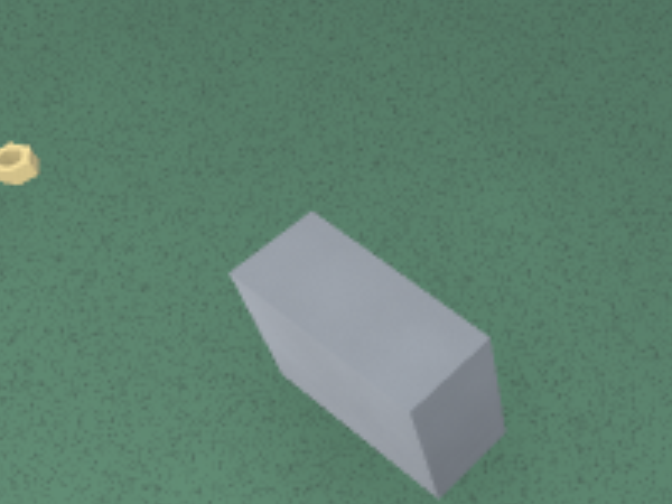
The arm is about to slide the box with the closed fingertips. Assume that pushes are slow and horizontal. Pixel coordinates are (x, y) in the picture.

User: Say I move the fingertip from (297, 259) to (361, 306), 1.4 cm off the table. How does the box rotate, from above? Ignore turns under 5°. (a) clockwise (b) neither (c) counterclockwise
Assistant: a
